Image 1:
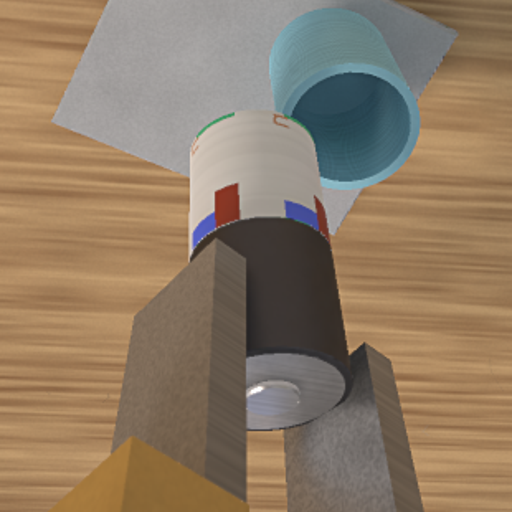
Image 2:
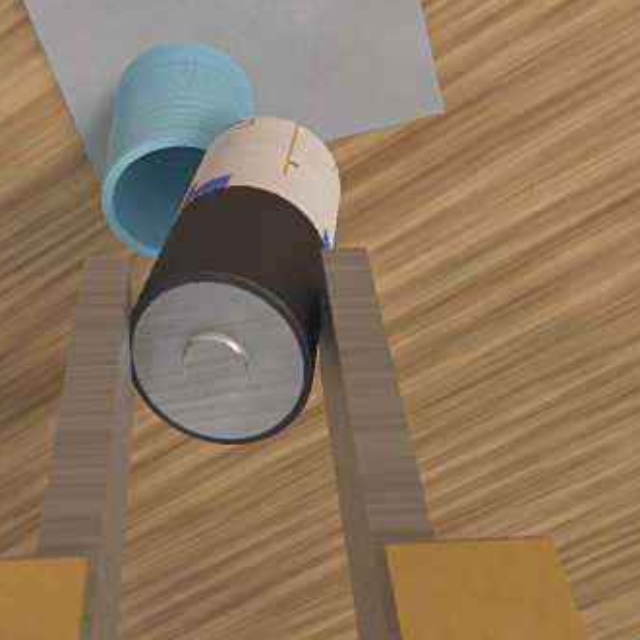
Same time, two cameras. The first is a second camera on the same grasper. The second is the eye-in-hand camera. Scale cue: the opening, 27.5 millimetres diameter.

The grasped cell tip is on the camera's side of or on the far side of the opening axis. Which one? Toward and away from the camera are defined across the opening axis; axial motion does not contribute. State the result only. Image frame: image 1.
Camera's side
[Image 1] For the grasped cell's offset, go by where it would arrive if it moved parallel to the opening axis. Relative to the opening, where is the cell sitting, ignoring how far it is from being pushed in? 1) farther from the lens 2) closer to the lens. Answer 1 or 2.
2
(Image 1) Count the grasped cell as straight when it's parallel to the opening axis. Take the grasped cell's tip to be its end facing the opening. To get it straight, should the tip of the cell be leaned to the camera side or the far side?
Lean it 17° to the far side.
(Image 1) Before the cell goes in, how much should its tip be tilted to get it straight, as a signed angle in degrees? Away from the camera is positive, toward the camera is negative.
+17°
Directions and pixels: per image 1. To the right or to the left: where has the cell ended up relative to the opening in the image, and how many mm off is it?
To the left, 22 mm
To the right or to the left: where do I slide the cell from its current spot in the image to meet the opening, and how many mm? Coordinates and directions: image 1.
To the right, 22 mm
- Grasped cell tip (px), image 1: [252, 152]
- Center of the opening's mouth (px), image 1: [349, 128]
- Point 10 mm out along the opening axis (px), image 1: [357, 151]
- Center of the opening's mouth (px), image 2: [180, 201]
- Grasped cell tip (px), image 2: [270, 181]
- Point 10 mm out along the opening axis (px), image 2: [179, 237]
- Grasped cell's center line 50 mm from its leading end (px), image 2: [216, 361]
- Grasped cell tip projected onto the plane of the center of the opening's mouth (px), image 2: [266, 142]
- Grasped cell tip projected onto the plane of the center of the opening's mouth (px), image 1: [250, 126]
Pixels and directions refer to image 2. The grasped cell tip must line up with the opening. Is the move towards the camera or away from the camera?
Away
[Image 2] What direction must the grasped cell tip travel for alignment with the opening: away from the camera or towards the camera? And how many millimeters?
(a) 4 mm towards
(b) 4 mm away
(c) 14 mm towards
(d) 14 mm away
d
